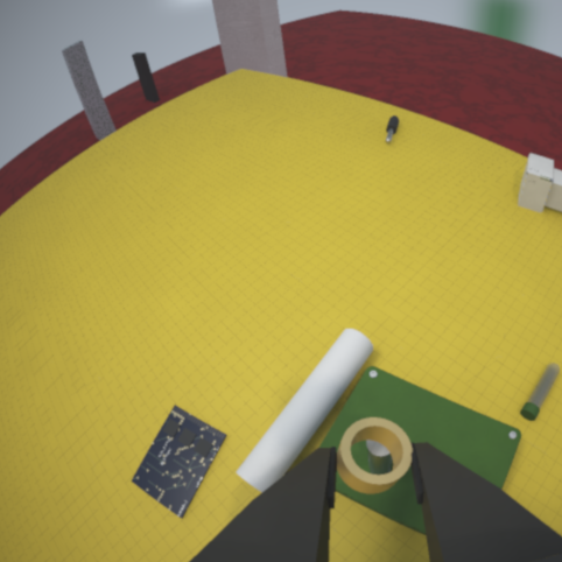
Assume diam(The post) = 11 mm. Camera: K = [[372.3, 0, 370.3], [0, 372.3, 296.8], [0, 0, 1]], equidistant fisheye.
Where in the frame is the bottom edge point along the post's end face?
(380, 456)
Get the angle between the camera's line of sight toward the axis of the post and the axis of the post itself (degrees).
14.5°
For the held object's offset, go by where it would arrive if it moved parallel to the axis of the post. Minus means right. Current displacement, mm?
4.2 mm
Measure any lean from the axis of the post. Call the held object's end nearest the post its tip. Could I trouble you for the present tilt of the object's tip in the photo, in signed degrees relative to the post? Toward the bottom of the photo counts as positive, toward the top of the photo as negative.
+7.2°
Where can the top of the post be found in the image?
(380, 442)
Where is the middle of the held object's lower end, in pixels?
(369, 462)
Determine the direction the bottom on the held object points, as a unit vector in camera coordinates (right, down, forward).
[-0.20, 0.68, 0.70]
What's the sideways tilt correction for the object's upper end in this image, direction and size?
Left, 12.2°
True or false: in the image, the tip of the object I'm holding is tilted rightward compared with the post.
False
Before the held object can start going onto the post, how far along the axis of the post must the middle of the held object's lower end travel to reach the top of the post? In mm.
Hard to tell when looking along the axis: about 6 to 22 mm. A side view would help.
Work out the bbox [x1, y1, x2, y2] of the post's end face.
[366, 429, 394, 456]
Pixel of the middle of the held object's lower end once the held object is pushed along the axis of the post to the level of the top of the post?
(369, 467)
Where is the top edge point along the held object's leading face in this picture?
(368, 432)
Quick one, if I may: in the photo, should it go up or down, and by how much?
Up, 9.9 mm
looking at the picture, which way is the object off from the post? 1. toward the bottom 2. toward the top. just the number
1
